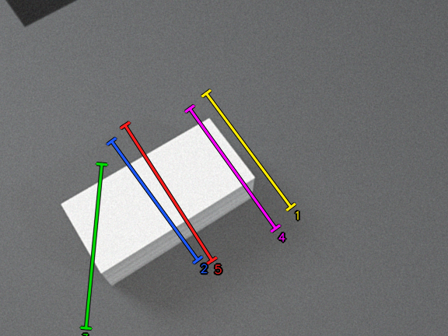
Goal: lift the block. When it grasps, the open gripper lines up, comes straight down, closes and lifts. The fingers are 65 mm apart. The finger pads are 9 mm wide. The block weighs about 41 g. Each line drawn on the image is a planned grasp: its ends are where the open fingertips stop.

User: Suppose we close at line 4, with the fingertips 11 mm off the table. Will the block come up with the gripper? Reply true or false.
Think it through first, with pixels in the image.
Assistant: Open fingertips: (189, 108) and (275, 228)
Way in: clear.
The fingers overlap it by 9 mm from their tips.
Width at the pads: 31 mm
Once gripped, the pads press on it head-on.
Weight: about 41 g
Center of mass: (161, 200), 32 mm horizontally from the middle of where it's gripped
The pads can hold that.
Answer: true
